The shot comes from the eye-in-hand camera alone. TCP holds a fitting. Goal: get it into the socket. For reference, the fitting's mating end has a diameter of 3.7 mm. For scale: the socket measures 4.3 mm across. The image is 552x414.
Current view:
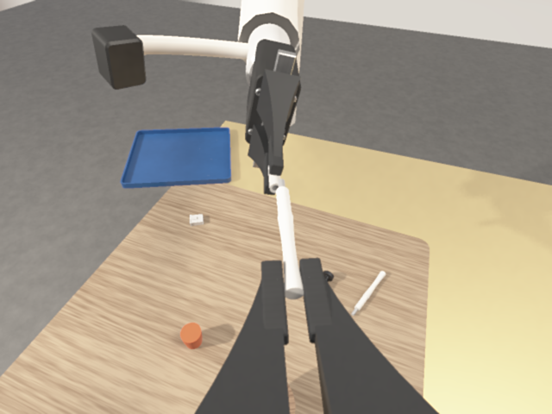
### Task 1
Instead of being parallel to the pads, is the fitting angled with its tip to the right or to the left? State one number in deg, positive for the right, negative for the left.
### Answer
0
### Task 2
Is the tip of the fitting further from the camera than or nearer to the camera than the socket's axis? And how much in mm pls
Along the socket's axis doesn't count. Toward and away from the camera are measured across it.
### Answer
7.2 mm nearer
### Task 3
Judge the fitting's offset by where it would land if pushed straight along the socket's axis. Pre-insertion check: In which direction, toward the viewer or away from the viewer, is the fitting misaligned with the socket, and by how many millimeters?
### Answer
Toward the viewer, 7.2 mm
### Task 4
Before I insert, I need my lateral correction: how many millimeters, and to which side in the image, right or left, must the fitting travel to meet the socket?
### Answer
3.6 mm, left
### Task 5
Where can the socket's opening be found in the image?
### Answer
(275, 188)
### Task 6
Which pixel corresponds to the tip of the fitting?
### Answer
(281, 181)
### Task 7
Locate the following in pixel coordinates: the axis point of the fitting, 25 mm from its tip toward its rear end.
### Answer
(284, 209)
